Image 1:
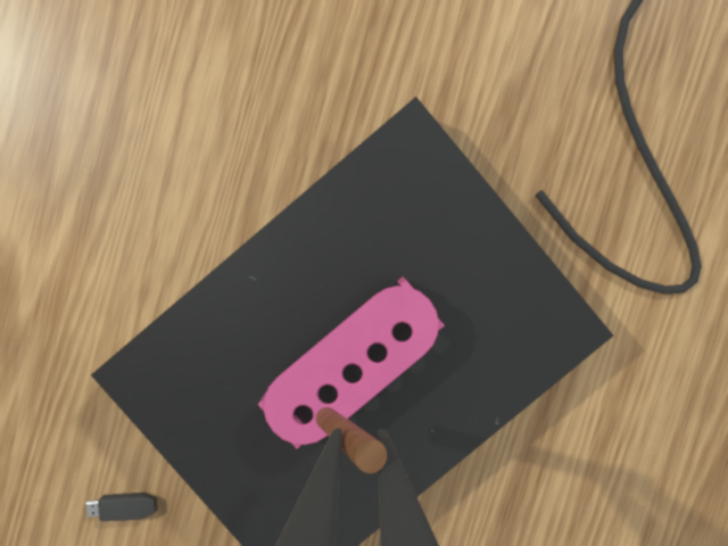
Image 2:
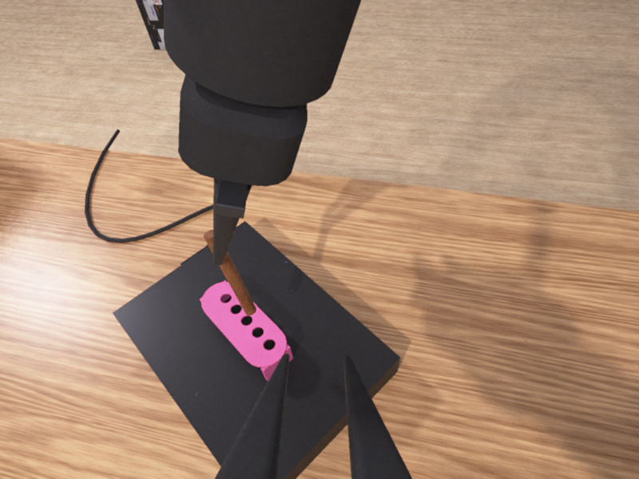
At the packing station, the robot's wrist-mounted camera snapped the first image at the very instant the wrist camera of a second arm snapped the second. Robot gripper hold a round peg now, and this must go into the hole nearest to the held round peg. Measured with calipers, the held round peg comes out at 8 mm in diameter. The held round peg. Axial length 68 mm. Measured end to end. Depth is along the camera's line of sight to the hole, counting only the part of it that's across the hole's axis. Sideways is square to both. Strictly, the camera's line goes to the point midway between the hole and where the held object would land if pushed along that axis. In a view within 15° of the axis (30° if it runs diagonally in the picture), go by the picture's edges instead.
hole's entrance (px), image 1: (327, 394)
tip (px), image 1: (326, 418)
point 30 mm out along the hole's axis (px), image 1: (322, 417)
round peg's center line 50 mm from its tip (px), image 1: (355, 442)
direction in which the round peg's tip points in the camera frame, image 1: [-0.22, 0.11, 0.97]
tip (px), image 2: (250, 310)
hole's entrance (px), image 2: (257, 331)
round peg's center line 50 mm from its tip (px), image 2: (222, 257)
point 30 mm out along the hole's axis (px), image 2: (249, 312)
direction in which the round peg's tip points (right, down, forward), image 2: [0.24, 0.75, 0.62]
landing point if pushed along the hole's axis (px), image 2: (258, 330)
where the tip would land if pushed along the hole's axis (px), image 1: (331, 395)
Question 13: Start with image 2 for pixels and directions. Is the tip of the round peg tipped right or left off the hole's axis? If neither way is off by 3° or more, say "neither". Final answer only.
right
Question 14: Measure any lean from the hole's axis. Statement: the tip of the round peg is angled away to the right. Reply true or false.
true
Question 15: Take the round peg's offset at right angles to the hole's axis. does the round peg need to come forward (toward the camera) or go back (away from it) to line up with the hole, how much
forward, 1.1 mm
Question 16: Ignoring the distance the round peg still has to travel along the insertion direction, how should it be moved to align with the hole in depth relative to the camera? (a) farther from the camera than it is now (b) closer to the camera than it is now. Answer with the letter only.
b
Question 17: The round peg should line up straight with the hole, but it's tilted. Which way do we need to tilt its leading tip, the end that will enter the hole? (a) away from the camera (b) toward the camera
a
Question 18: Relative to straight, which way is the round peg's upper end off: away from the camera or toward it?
Its upper end is off away from the camera.
